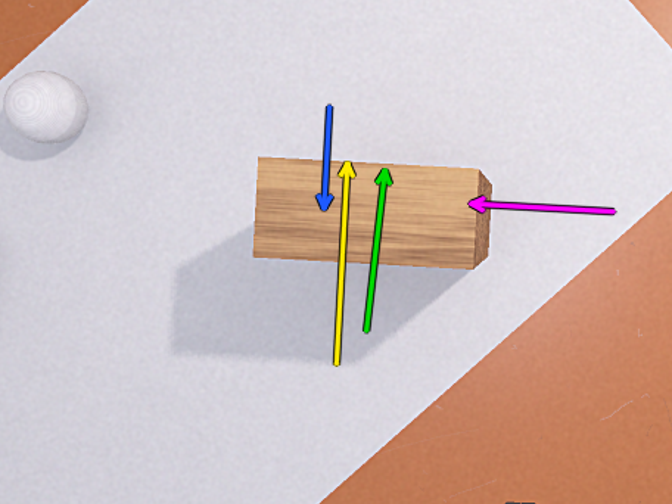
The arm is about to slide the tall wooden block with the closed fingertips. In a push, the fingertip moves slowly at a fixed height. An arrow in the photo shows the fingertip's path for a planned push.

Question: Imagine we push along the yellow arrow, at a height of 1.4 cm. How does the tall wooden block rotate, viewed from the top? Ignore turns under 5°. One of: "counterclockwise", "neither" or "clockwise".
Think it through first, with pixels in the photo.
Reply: The push goes from [336, 363] to [347, 163].
In the photo, it goes mostly up.
The center of mass is at [392, 215]. Projected to the push's height, it's at [406, 216].
The push's line passes left of the center of mass.
Pushing up, left of the center of mass, turns it clockwise.
Answer: clockwise
